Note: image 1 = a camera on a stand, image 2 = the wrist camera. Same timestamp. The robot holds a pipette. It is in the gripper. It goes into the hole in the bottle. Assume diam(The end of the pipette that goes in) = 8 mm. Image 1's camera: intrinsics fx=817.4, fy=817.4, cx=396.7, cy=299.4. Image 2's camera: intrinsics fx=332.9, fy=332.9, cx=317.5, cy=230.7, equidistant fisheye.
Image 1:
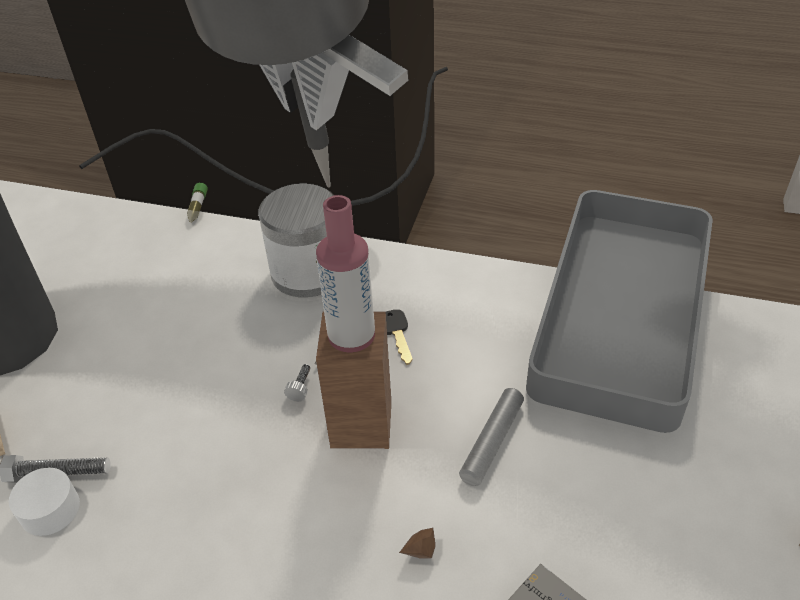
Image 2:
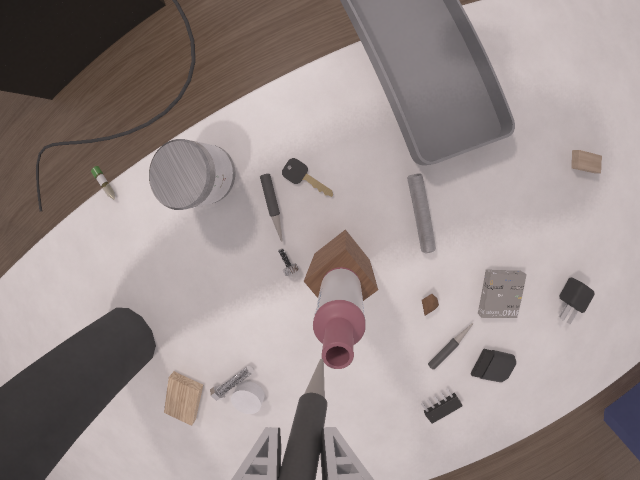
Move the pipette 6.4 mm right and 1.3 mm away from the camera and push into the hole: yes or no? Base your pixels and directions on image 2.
No. Tilt the pipette's tail end 2 degrees right and 5 degrees towards the camera, pivoting on its leading end. Then make that move, and push it straight in.
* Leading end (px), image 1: [328, 186]
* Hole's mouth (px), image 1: [336, 203]
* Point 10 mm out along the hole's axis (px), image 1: [335, 186]
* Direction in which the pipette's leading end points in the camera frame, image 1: [0.13, 0.68, 0.72]
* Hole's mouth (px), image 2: [337, 356]
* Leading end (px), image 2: [321, 360]
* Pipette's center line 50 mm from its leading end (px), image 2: [301, 458]
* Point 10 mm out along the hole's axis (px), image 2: [336, 369]
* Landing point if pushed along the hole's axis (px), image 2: [322, 352]
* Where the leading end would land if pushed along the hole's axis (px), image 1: [330, 196]
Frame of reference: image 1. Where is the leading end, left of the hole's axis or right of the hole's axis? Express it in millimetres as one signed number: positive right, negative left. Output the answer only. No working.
-2.9
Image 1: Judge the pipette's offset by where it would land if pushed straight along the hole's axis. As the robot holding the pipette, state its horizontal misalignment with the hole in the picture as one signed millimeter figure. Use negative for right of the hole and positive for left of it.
+2.9 mm
